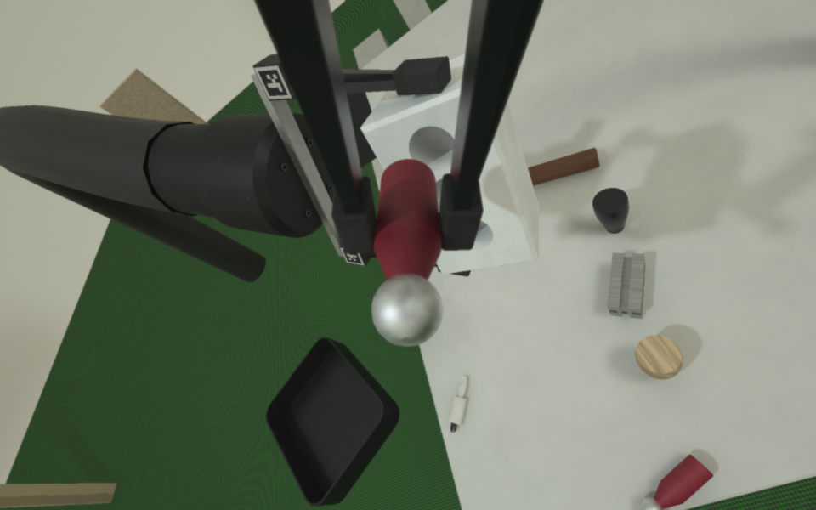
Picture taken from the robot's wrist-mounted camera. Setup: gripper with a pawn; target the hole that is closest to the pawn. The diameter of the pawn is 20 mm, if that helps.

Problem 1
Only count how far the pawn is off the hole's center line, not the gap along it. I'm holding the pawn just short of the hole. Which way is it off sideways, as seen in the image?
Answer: Left.
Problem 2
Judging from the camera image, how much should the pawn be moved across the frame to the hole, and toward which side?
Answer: 3.9 mm toward the right
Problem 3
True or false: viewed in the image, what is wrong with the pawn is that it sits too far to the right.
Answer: False
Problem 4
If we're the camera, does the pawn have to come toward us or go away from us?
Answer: away from us
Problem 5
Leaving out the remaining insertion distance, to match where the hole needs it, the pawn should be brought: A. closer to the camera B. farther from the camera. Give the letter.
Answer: B
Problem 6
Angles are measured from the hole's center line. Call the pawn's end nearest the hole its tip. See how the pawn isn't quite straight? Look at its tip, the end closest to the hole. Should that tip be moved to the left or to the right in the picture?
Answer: Right
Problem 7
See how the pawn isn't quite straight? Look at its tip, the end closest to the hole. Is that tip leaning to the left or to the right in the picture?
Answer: Left
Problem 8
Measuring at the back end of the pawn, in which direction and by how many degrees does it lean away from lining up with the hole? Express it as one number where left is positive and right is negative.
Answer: -13°
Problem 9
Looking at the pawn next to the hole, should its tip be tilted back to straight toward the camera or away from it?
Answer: Its tip should be tilted back toward the camera.
